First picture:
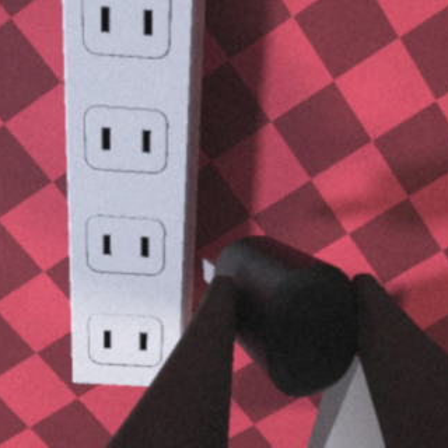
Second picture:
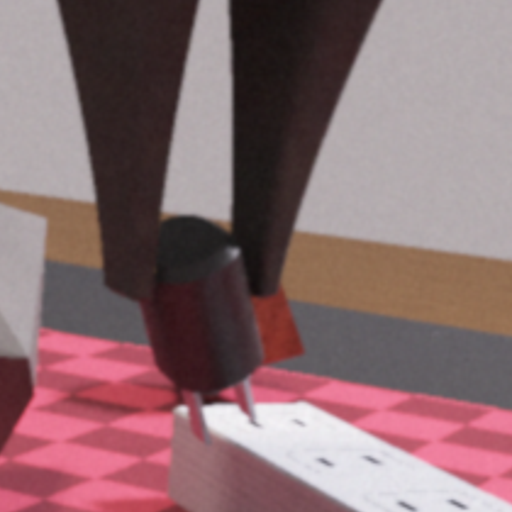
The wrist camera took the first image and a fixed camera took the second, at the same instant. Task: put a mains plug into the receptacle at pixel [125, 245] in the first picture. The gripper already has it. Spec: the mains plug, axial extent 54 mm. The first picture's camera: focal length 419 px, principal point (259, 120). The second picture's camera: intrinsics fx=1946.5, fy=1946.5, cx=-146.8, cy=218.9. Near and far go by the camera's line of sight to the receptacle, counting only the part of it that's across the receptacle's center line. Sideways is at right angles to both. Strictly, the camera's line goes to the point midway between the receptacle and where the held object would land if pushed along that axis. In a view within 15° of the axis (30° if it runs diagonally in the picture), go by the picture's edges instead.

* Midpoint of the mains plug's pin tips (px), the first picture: (225, 263)
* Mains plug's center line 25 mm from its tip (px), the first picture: (259, 288)
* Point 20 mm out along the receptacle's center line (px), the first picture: (104, 280)
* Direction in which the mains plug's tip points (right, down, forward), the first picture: [-0.43, 0.05, 0.90]
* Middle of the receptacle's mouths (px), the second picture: (348, 461)
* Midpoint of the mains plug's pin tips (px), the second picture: (225, 427)
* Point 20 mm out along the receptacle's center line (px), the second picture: (355, 380)
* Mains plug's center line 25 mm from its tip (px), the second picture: (205, 343)
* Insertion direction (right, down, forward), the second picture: [-0.04, 0.99, 0.14]
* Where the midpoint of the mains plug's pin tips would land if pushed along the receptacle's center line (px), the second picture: (222, 467)
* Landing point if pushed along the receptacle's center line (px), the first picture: (227, 248)
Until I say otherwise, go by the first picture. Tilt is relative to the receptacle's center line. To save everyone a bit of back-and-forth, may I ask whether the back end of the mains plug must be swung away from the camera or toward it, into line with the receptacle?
Away
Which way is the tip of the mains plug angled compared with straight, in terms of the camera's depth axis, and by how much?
Away from the camera, 23°
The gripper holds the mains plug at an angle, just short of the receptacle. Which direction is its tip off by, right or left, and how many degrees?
Left, 18 degrees
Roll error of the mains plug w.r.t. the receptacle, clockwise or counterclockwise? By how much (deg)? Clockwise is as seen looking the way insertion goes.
5 degrees counterclockwise
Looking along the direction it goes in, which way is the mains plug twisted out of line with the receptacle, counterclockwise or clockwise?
It's twisted 5° counterclockwise out of line.
